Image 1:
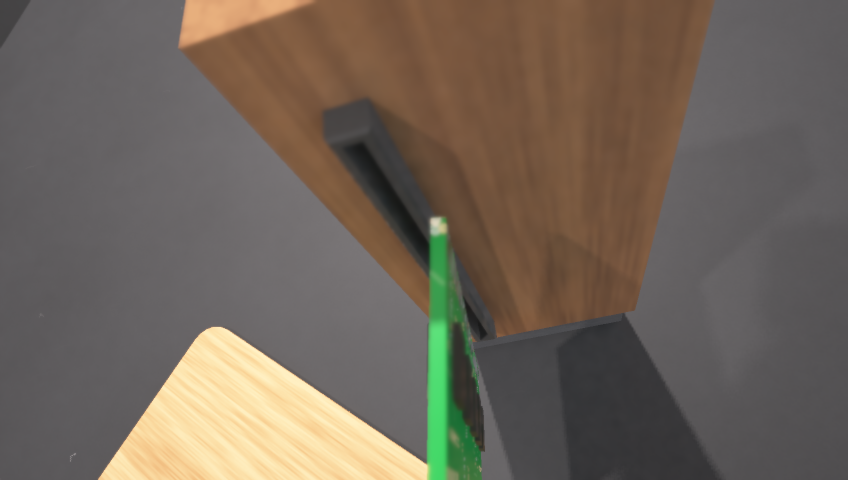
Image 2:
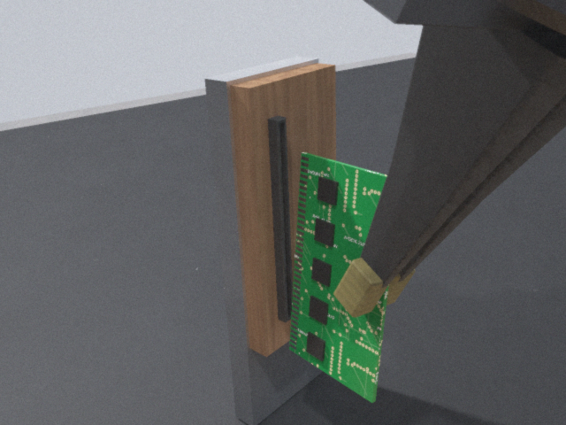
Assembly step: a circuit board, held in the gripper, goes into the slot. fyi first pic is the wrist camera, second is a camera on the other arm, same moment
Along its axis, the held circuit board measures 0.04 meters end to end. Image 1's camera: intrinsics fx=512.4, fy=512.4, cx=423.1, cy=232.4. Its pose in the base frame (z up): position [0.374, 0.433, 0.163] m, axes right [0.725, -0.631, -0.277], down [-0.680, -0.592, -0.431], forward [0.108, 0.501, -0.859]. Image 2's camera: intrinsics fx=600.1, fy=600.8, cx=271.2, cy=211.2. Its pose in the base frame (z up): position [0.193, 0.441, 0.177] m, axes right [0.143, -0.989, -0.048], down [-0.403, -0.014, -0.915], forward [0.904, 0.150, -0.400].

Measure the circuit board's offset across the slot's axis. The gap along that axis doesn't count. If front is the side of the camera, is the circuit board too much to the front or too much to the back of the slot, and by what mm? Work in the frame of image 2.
Too much to the back, 6 mm.
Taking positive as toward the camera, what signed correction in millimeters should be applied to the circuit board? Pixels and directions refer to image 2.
+6 mm
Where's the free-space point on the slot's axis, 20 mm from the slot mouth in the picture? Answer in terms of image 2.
(332, 242)
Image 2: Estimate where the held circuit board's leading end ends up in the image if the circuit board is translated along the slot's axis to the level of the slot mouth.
(287, 252)
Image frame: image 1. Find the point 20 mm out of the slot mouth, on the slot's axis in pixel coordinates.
(464, 411)
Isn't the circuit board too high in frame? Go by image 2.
No
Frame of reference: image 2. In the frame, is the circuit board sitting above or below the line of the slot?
Below
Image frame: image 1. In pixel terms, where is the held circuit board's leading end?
(463, 321)
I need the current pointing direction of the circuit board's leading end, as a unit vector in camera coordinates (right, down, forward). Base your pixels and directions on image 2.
[-0.64, -0.26, 0.72]
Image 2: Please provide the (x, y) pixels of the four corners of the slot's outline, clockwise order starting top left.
(279, 126), (284, 124), (292, 314), (288, 316)
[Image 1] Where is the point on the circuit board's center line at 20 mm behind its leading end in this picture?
(465, 447)
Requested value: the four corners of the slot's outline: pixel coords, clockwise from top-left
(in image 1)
(345, 152), (366, 146), (490, 337), (480, 339)
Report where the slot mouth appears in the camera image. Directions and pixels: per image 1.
(445, 280)
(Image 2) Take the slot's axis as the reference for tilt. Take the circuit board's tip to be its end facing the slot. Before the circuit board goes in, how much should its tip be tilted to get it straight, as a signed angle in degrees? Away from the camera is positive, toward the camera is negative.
-7°
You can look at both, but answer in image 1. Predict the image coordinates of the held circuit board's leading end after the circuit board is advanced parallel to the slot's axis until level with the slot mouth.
(460, 300)
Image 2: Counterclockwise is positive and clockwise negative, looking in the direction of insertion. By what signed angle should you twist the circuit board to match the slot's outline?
+8°
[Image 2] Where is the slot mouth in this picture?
(286, 227)
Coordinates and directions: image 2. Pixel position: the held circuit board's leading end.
(296, 255)
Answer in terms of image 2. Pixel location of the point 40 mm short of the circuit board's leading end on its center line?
(384, 297)
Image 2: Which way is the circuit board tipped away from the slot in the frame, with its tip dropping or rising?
rising
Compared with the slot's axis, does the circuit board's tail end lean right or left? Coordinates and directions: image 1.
Left
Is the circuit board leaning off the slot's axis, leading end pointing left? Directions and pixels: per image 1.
No
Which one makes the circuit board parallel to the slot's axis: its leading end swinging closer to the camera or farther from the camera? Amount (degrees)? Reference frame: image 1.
0°
